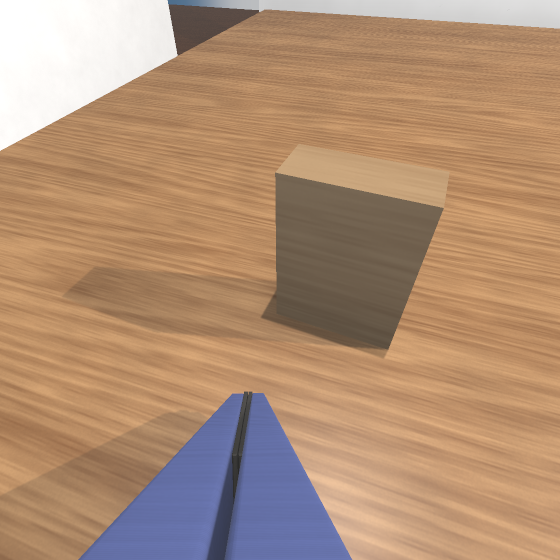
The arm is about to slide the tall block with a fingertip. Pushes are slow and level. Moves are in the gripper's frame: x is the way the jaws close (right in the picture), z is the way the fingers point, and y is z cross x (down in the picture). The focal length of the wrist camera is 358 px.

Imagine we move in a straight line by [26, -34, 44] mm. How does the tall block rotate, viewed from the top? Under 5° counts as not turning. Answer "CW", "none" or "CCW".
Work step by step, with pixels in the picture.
The push goes from [248, 409] to [311, 289].
In the picture, it goes mostly up.
The center of mass is at [347, 255]. Projected to the push's height, it's at [340, 294].
The push's line passes left of the center of mass.
Pushing up, left of the center of mass, turns it clockwise.
Answer: CW

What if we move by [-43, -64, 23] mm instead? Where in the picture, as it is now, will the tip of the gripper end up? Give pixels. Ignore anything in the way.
[135, 221]

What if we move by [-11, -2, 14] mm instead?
[222, 387]
